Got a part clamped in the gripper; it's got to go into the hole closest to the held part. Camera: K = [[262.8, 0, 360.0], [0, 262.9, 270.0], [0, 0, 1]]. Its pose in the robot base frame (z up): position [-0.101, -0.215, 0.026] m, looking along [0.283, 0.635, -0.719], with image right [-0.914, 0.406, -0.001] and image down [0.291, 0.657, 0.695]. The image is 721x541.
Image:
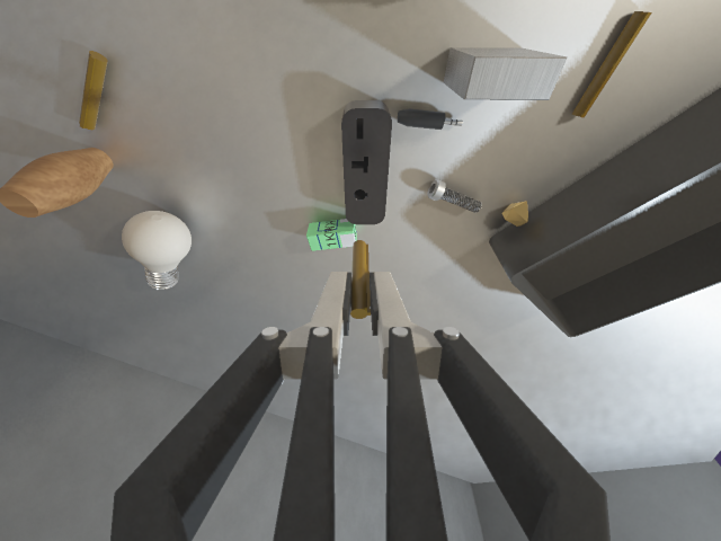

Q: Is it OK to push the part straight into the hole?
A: Yes. It's lined up and straight, so push it straight in.

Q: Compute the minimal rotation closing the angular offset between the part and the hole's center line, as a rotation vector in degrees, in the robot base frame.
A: [0, 0, 0]
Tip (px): (359, 245)
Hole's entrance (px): (359, 195)
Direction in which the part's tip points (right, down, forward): [0.00, -0.70, 0.72]
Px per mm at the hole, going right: 1.3
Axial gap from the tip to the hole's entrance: 0.0606 m
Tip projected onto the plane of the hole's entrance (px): (359, 195)
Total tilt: 0.1°
